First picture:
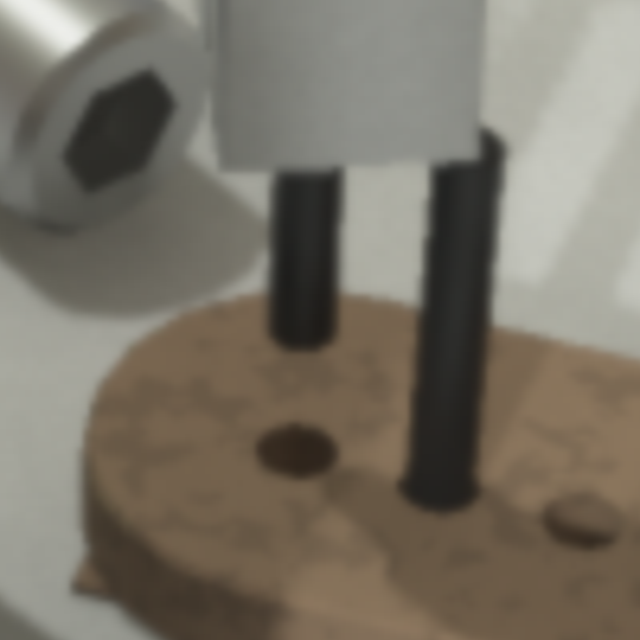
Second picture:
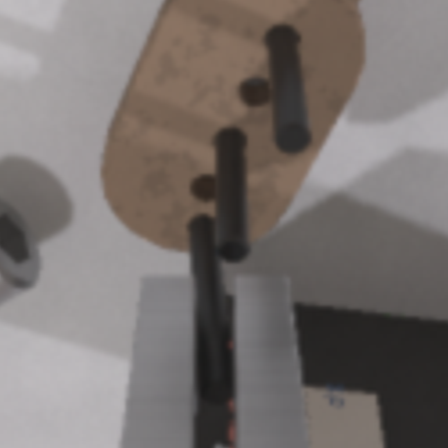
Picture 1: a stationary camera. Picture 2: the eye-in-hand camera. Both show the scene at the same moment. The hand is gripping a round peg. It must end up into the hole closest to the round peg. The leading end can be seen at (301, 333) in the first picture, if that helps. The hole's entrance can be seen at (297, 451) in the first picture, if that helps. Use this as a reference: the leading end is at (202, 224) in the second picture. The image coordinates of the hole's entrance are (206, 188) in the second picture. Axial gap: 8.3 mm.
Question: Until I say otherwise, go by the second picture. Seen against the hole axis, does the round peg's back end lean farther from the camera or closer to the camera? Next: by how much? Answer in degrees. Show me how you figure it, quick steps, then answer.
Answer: If it were straight, the round peg would be seen about 36° from end-on
It's seen about 38° from end-on
Its back end leans 38 - 36 = 2° farther from the camera, so its leading end points closer to the camera
=> farther, 2°
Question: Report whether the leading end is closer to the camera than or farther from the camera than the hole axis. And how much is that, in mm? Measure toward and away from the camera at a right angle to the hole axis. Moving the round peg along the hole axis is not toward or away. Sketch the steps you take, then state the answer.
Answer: The second picture: leading end at (202, 224), hole at (206, 188)
The first picture: leading end at (301, 333), hole at (297, 451)
Let g be the gap along the axis, d the offset away from the second picture's camera, and s the offset to the right in the second picture
s ≈ -0.5 mm
In the second picture it looks 4.8 mm out along the axis: 0.56 g + 0.83 d = 4.8
In the first picture it looks 6.6 mm out along the axis: 0.75 g - 0.08 d - 0.65 s = 6.6
Solving: g = 8.4 mm, d = 0.1 mm
=> farther, 0.1 mm
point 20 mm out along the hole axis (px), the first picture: (317, 176)
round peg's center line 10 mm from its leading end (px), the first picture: (307, 202)
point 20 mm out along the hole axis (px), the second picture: (205, 277)
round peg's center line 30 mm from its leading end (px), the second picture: (217, 384)
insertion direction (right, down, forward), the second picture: [0.00, -0.66, 0.75]
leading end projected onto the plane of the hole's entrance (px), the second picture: (202, 189)
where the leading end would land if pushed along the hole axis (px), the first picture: (293, 445)
